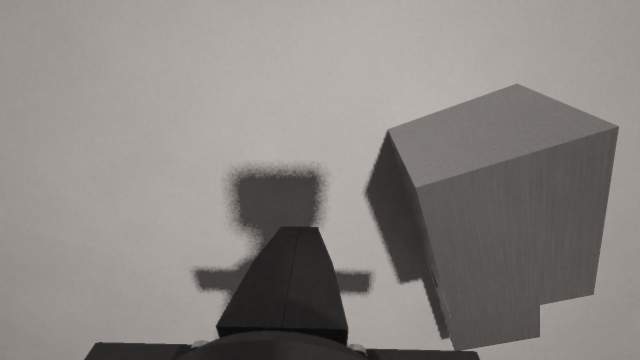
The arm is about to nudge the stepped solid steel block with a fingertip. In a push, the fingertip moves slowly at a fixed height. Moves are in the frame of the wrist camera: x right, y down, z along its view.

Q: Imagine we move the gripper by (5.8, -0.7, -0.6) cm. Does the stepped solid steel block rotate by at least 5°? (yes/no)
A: yes
